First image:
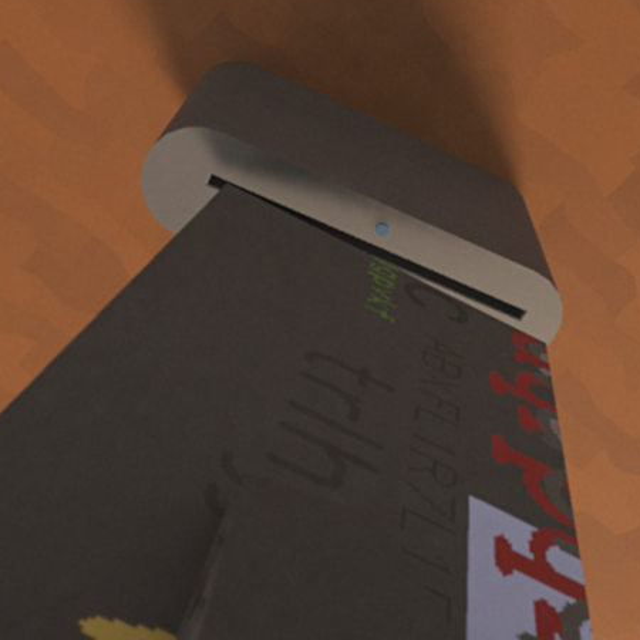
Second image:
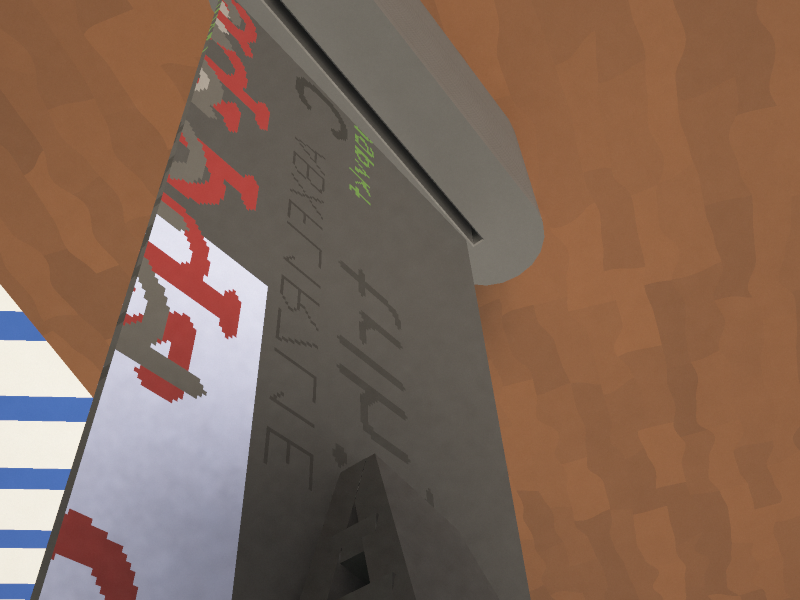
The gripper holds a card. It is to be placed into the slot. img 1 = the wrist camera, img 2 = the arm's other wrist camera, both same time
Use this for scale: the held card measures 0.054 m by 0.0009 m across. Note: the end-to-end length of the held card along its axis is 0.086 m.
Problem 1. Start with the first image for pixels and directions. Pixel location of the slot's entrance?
[371, 249]

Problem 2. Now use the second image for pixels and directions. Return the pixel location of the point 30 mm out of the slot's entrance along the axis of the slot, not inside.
[370, 219]

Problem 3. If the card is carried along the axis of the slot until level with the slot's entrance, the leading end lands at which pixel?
[361, 118]

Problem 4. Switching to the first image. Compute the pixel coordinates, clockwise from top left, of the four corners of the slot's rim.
[214, 175], [522, 310], [517, 318], [210, 185]

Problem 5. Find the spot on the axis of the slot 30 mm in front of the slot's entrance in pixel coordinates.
[367, 357]

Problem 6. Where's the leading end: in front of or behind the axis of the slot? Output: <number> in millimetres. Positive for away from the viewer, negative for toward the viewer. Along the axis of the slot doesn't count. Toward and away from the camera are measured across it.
0

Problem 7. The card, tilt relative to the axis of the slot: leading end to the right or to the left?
Right

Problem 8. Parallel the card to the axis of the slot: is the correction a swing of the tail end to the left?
No

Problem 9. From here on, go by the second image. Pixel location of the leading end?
[360, 132]

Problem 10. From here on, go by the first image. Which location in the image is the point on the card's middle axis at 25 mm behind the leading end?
[365, 340]

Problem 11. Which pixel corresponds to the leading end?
[386, 265]

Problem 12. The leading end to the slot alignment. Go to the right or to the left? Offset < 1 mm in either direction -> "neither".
Left

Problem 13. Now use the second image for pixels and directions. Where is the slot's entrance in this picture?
[376, 123]

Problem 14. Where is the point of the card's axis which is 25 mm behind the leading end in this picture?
[362, 239]

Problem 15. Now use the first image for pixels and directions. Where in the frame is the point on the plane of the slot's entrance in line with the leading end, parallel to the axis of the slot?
[386, 248]

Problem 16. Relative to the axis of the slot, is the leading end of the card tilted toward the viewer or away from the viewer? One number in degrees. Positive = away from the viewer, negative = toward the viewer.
6

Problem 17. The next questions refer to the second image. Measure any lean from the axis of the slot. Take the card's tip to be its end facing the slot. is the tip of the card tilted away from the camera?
no

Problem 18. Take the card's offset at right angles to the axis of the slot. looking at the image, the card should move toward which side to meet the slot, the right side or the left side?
the right side

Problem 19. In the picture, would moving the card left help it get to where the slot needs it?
No
